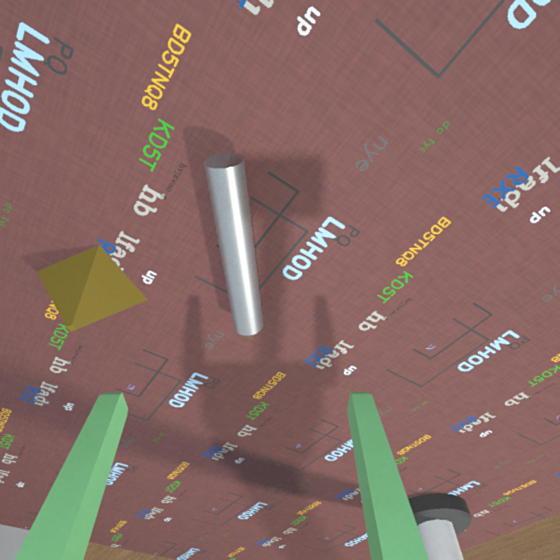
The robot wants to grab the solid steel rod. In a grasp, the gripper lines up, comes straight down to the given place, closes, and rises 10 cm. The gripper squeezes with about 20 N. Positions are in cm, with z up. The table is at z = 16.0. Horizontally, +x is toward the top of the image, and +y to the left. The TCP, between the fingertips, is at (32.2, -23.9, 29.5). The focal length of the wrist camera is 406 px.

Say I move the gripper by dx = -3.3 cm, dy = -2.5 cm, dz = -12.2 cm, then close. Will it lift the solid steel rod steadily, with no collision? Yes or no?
No
